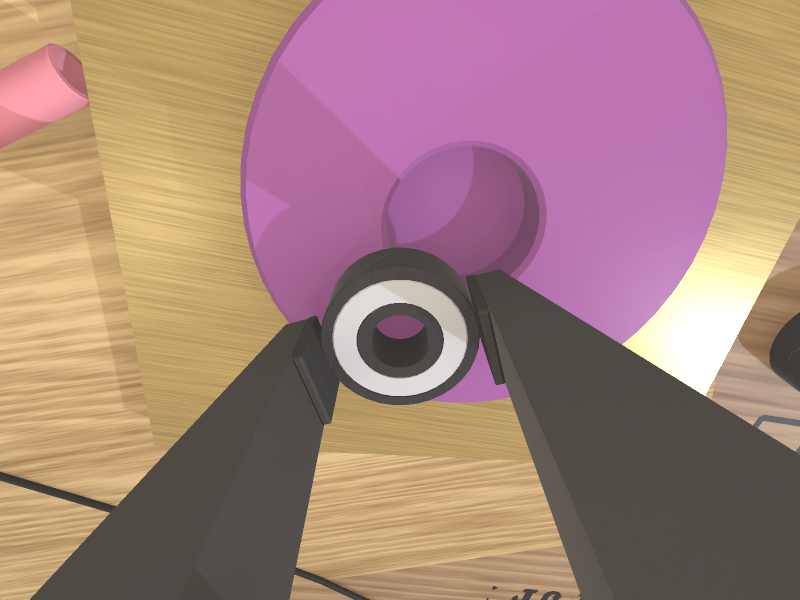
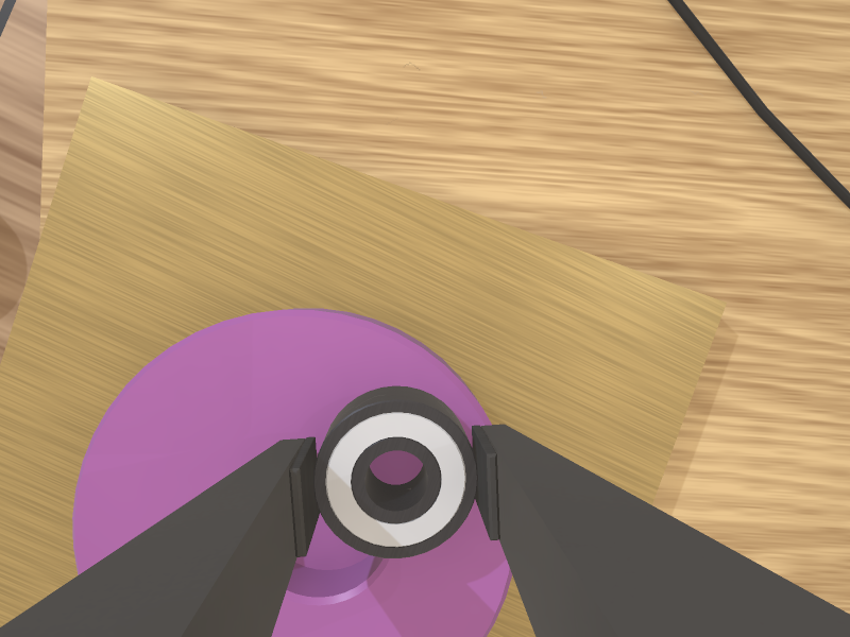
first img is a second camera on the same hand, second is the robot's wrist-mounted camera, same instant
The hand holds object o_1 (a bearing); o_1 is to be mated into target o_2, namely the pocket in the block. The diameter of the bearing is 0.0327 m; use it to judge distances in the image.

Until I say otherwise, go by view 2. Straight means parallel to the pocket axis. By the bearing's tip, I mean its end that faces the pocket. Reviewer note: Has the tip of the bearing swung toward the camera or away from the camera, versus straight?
The tip has swung 2° toward the camera.
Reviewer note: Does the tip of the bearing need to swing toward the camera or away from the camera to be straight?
The tip needs to swing 2° away from the camera.
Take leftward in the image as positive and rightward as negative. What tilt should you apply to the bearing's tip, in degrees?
-3°
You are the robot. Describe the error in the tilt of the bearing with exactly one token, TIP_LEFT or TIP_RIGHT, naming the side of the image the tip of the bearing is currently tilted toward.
TIP_LEFT
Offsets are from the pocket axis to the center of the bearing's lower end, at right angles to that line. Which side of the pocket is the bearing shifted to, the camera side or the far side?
The camera side, 20.9 mm.
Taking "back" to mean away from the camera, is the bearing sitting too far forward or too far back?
too far forward
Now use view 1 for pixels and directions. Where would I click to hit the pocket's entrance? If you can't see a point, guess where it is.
[463, 228]
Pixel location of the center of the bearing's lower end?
[400, 315]
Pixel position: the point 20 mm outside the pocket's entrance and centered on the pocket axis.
[484, 264]
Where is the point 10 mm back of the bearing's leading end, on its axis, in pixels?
[400, 337]
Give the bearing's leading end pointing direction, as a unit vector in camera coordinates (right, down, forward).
[0.00, -0.43, 0.90]
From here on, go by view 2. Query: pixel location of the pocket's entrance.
[317, 529]
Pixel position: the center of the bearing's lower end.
[396, 457]
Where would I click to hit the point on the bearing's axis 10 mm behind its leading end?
[396, 476]
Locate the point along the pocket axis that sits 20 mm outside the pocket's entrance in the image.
[296, 583]
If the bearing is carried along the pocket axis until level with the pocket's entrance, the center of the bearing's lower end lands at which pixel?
[396, 456]
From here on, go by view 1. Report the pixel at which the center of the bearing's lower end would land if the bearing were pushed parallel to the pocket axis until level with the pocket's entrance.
[399, 313]
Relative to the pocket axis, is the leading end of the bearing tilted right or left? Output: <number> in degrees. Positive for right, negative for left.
2
